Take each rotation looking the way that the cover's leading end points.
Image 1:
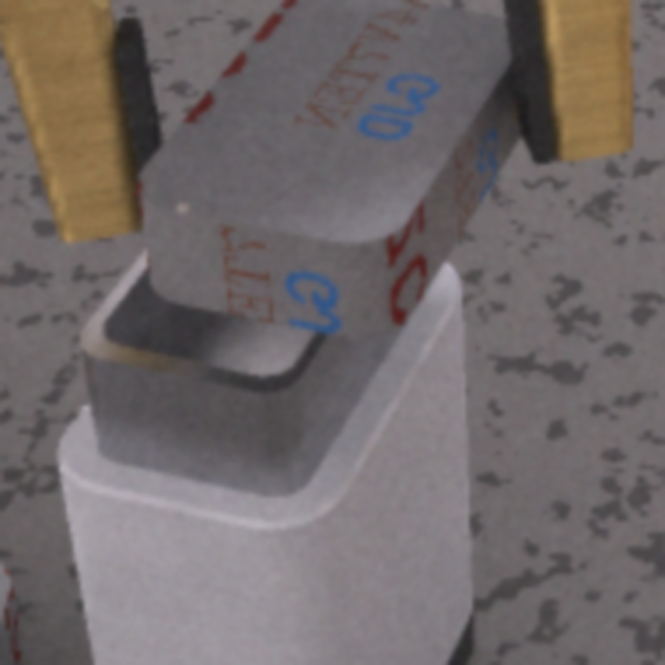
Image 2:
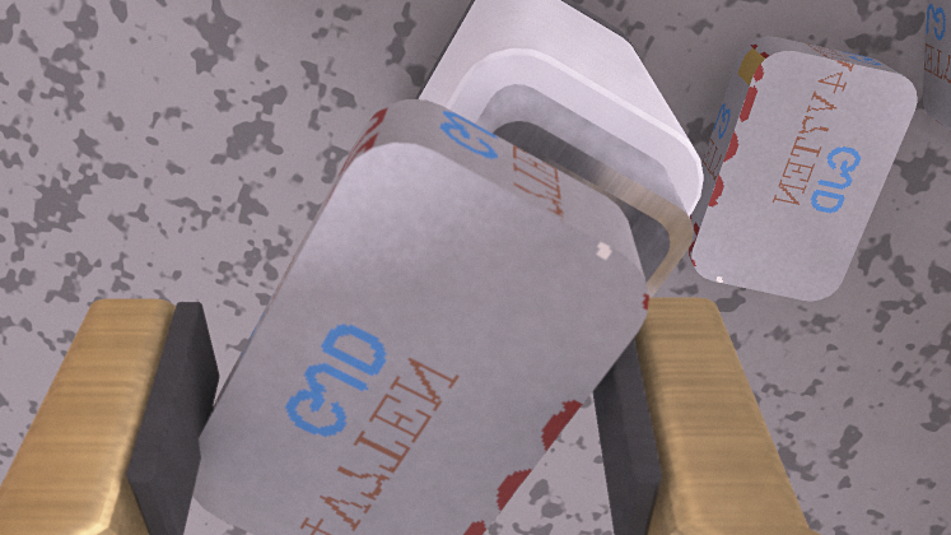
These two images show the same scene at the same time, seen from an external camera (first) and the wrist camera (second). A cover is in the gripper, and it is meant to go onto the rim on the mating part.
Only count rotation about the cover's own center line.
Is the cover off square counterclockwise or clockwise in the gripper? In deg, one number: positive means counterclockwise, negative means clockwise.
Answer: -29
